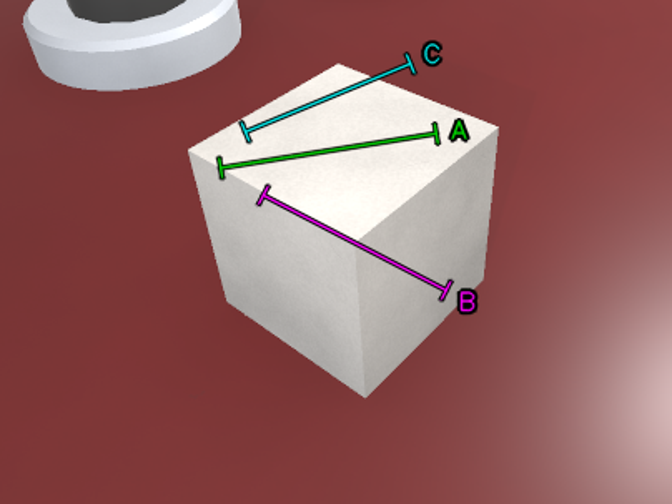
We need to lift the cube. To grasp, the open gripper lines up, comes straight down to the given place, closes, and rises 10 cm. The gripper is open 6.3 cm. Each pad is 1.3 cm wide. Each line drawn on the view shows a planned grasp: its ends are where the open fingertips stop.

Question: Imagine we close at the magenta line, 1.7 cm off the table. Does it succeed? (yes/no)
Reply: yes
